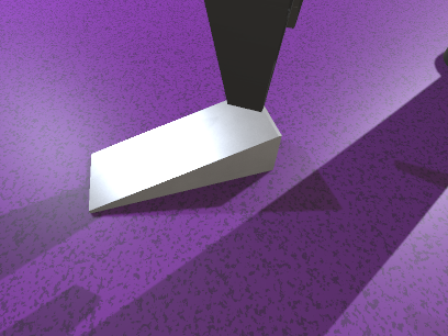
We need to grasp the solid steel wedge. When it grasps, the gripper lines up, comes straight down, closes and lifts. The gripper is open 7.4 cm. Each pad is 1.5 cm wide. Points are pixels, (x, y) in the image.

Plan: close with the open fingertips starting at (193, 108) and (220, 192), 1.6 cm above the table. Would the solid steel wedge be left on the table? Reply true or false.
false
